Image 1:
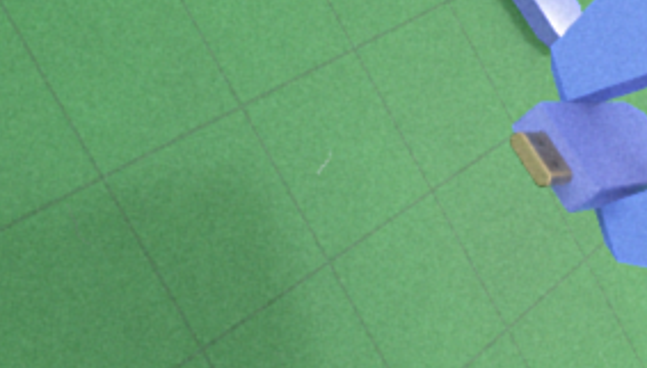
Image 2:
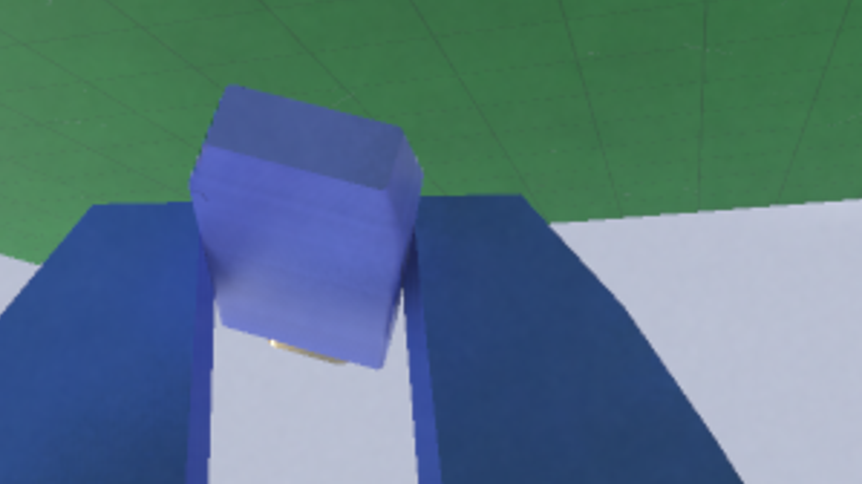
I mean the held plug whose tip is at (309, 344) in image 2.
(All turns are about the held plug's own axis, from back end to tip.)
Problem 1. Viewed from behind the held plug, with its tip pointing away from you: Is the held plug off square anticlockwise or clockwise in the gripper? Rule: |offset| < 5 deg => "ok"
Clockwise

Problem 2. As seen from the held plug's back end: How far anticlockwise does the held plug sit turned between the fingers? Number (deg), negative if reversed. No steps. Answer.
-18
